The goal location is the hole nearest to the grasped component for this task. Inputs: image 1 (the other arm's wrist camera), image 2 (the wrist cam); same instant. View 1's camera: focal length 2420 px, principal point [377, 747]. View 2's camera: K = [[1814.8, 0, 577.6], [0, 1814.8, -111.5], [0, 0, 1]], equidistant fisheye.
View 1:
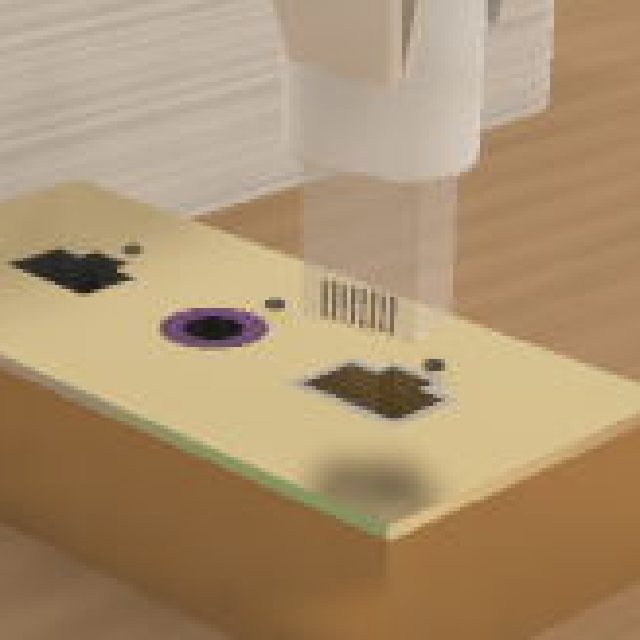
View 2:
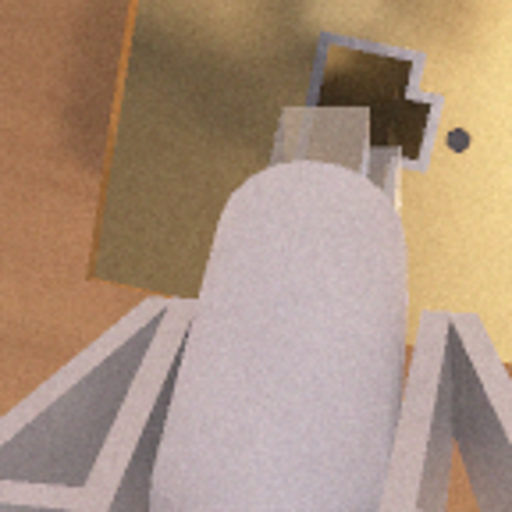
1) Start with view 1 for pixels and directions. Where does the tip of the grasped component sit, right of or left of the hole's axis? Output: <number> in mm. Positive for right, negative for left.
0.2
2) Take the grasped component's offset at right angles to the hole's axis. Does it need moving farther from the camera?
Yes.
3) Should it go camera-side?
No.
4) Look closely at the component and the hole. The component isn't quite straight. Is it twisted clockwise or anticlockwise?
anticlockwise
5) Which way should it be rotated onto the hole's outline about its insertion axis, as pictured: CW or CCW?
CW
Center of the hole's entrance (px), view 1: [372, 391]
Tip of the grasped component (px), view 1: [376, 319]
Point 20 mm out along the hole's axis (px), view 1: [377, 180]
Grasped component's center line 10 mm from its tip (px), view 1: [379, 211]
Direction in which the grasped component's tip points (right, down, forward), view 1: [-0.03, 0.85, 0.53]
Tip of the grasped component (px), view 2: [329, 174]
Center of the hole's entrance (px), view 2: [357, 118]
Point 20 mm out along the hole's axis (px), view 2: [340, 233]
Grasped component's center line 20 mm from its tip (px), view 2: [308, 304]
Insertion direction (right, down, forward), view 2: [-0.05, -0.29, 0.96]
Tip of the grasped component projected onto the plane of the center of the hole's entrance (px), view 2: [336, 131]
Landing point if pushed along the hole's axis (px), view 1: [374, 401]
